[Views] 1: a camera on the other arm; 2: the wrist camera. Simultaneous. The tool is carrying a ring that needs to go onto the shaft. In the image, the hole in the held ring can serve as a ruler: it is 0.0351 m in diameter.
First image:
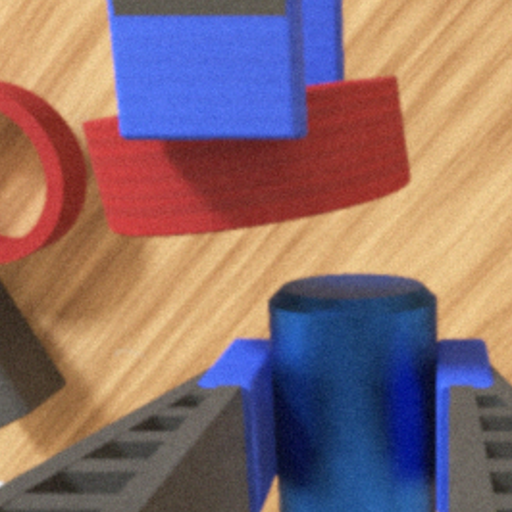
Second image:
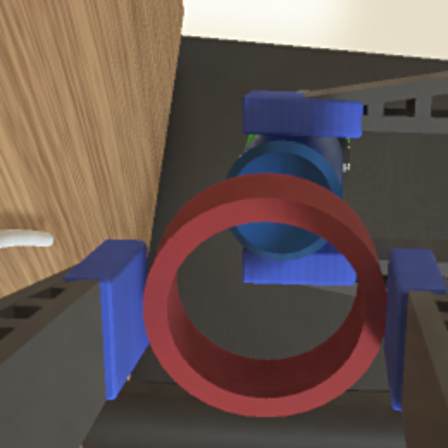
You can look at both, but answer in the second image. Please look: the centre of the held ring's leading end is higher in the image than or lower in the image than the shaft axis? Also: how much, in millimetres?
12.8 mm lower

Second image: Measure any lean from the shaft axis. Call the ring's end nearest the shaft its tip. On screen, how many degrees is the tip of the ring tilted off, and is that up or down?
8°, up

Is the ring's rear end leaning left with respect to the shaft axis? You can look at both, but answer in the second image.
no
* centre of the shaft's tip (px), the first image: [352, 285]
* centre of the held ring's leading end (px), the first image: [263, 202]
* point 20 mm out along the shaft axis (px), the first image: [349, 144]
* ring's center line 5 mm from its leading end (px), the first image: [256, 167]
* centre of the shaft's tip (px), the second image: [281, 203]
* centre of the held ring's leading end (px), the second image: [267, 280]
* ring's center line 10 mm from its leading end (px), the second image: [266, 303]
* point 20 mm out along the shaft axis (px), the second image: [274, 225]
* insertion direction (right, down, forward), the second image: [0.03, -0.30, 0.95]
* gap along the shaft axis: 11.9 mm
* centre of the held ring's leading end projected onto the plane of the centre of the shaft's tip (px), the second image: [272, 264]
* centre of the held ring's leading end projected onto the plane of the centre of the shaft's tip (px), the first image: [267, 283]

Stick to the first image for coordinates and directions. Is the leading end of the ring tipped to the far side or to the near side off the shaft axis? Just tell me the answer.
far side

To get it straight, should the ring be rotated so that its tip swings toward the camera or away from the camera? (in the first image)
Toward the camera
